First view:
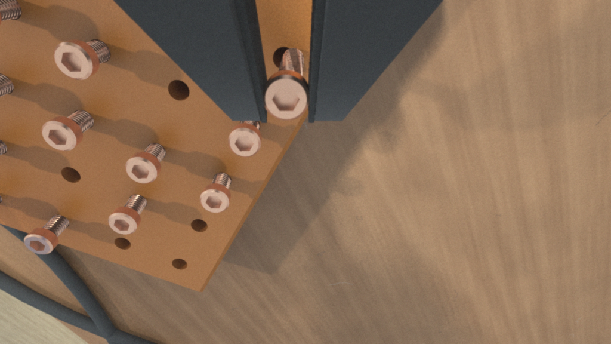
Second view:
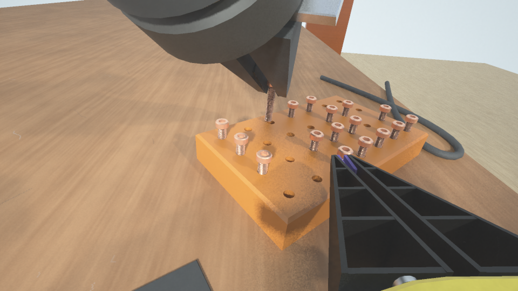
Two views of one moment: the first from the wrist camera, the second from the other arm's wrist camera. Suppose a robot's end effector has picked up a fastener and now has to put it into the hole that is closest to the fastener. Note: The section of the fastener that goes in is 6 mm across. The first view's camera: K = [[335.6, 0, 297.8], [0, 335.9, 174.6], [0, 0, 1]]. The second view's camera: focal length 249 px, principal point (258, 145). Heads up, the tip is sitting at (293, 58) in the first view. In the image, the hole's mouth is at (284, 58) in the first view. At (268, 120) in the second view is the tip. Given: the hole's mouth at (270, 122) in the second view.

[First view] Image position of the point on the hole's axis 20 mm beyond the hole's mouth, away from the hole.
(280, 77)
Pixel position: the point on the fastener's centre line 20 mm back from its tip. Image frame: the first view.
(289, 78)
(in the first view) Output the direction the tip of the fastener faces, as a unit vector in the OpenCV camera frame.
[0.03, -0.53, 0.85]
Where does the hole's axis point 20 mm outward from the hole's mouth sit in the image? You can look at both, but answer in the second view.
(273, 99)
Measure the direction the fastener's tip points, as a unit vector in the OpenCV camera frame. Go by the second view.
[-0.10, 0.84, 0.54]
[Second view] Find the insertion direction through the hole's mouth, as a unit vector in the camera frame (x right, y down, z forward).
[-0.08, 0.84, 0.54]
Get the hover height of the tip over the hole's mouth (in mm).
1.2
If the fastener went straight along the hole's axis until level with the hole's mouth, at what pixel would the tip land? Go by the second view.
(267, 121)
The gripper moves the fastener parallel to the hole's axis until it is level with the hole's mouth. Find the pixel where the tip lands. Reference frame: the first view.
(293, 57)
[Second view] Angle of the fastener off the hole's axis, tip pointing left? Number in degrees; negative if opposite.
1.4
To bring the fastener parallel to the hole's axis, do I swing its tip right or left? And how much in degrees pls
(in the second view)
1.4 degrees right
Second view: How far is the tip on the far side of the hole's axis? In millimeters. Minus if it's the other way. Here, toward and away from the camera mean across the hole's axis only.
0.6
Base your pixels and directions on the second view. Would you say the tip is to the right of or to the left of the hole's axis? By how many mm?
2.6 mm left
